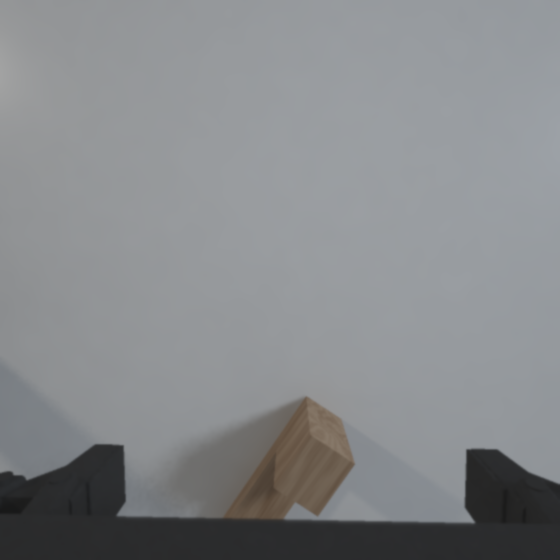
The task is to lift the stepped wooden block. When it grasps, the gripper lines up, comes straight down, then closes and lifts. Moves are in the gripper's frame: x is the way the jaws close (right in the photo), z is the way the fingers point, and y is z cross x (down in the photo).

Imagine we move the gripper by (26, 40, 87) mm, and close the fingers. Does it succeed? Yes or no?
Yes
